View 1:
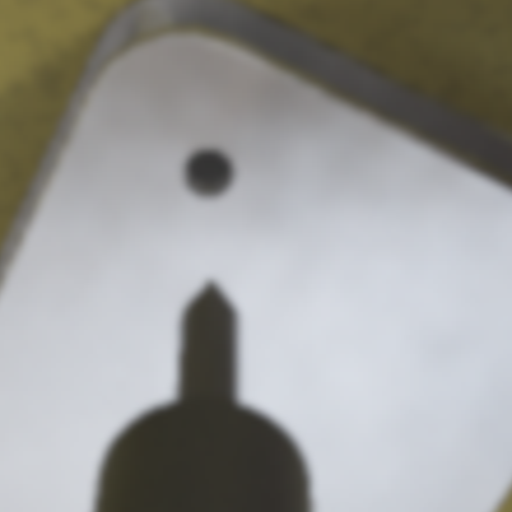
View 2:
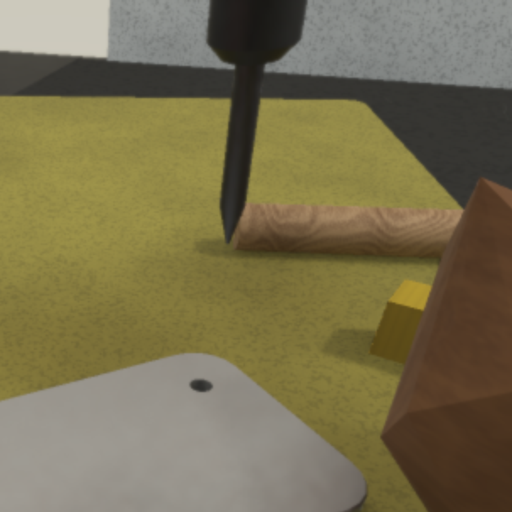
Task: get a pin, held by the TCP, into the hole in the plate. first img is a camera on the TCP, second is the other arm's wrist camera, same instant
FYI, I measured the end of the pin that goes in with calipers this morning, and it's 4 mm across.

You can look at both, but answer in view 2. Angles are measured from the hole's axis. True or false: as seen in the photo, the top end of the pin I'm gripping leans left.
True
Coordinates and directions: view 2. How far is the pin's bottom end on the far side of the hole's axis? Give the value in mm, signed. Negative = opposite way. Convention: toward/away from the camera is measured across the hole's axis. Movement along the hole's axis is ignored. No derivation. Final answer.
0.6
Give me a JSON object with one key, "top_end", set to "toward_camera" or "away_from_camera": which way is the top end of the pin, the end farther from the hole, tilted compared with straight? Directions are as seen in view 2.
{"top_end": "toward_camera"}
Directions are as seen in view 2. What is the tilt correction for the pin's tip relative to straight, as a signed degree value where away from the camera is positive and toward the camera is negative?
-3°
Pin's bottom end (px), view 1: [211, 282]
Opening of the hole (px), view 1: [208, 173]
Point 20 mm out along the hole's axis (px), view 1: [211, 255]
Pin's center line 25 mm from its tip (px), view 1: [204, 467]
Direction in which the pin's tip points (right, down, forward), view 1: [0.02, -0.53, 0.85]
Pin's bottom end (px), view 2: [227, 243]
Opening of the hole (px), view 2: [201, 385]
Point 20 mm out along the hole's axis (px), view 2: [218, 286]
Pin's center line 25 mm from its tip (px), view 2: [250, 62]
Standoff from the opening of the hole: 27.1 mm
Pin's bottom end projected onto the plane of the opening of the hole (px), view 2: [202, 384]
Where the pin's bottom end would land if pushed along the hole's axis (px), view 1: [208, 166]
